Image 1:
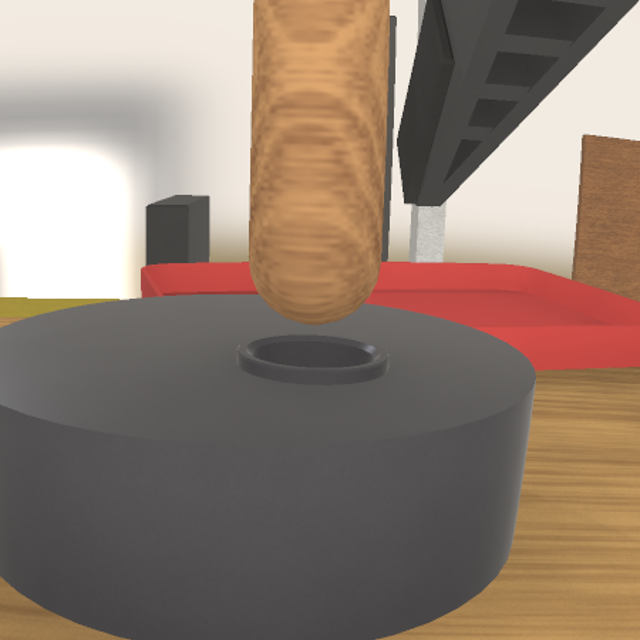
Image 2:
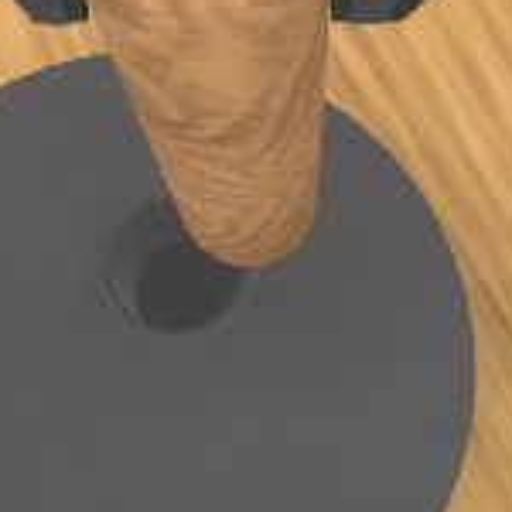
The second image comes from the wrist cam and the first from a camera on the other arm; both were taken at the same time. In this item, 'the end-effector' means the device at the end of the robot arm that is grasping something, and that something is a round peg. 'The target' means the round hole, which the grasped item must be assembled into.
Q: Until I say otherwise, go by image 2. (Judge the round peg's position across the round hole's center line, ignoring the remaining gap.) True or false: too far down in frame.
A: False

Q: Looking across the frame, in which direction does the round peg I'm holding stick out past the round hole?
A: To the right.
